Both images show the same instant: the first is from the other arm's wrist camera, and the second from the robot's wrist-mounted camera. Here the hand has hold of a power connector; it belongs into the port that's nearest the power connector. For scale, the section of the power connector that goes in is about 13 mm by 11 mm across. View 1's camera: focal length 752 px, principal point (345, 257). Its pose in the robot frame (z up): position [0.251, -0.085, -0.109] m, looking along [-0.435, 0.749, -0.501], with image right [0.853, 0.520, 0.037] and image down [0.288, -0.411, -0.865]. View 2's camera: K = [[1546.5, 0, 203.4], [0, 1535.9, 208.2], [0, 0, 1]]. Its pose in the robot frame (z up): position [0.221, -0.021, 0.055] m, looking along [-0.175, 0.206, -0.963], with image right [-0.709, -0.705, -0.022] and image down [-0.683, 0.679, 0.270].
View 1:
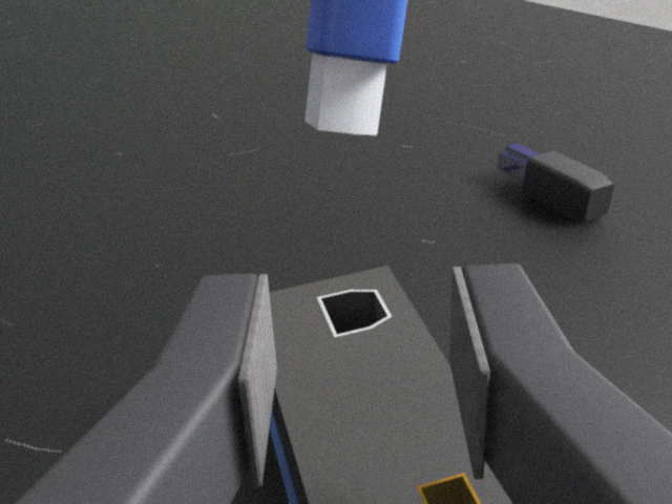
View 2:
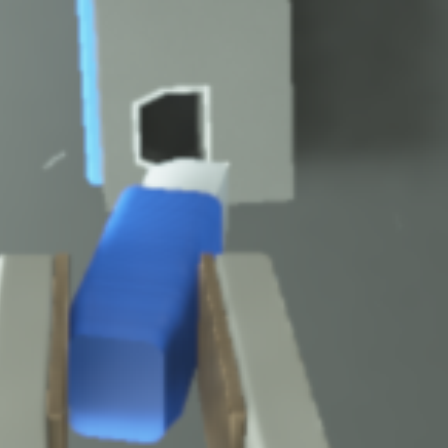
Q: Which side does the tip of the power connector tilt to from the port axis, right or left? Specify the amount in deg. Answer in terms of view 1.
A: 13° left
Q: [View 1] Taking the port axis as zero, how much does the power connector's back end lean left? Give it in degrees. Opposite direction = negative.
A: -13
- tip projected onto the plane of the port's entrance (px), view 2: (166, 139)
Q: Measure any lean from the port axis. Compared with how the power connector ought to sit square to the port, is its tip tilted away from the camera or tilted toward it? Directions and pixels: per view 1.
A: Toward it
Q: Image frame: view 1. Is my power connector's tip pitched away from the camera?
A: No.
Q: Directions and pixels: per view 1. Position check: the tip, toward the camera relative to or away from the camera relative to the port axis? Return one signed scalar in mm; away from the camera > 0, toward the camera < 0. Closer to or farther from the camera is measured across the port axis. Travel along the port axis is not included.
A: 1.6
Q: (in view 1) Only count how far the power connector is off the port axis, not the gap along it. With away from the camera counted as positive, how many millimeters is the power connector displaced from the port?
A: 1.6 mm
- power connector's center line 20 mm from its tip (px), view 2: (161, 270)
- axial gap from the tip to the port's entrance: 38.8 mm
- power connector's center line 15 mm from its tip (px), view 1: (351, 43)
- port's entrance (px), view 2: (171, 131)
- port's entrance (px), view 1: (354, 309)
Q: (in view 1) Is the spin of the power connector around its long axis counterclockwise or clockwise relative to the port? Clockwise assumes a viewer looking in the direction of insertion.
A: clockwise
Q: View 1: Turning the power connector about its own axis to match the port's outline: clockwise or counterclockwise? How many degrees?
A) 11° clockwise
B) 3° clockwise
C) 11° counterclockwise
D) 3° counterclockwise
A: D
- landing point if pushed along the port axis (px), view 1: (357, 304)
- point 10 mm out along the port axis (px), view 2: (177, 144)
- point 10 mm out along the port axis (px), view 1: (350, 269)
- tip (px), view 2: (188, 199)
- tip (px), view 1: (340, 129)
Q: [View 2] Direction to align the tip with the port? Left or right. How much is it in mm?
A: 0.9 mm right
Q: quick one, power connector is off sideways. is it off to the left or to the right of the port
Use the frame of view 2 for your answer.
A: to the left
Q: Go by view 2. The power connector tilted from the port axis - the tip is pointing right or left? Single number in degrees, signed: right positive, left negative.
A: 16
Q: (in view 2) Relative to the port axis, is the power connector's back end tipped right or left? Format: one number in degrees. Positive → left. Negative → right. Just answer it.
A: 16
